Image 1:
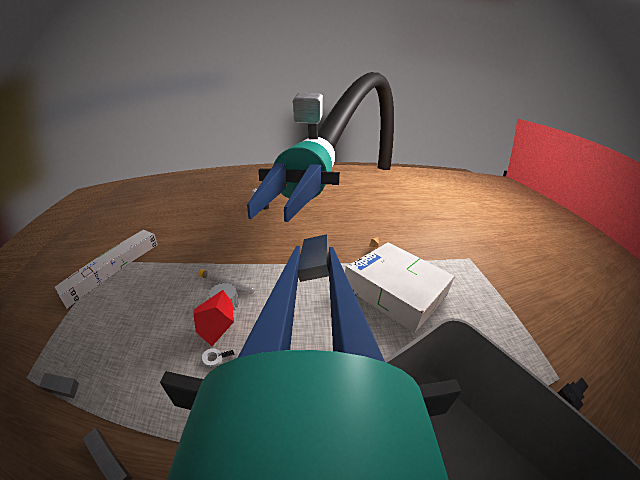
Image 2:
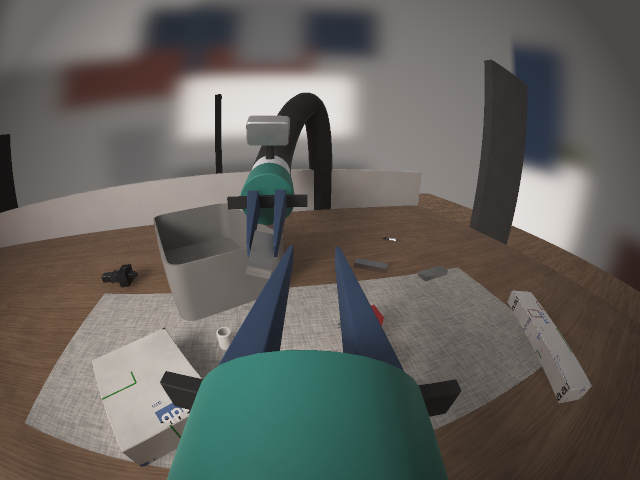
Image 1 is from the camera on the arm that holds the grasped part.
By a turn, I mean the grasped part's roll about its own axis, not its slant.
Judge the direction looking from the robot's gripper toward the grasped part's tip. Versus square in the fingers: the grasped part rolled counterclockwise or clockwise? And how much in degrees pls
Counterclockwise, 16 degrees
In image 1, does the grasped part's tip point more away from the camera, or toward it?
Away
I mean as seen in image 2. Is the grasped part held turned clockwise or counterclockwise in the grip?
Clockwise
